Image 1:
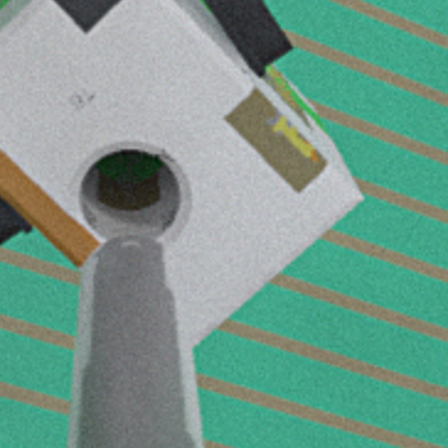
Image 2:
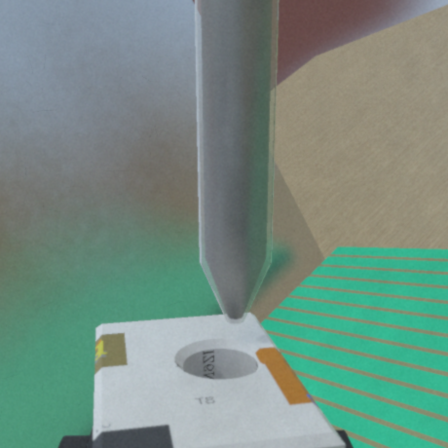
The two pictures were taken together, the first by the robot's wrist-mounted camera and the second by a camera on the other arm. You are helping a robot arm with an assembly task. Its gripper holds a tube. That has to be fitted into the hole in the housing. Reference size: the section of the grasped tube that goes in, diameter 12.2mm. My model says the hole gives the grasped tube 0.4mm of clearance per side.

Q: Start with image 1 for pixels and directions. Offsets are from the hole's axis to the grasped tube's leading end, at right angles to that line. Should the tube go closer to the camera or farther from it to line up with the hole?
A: Closer
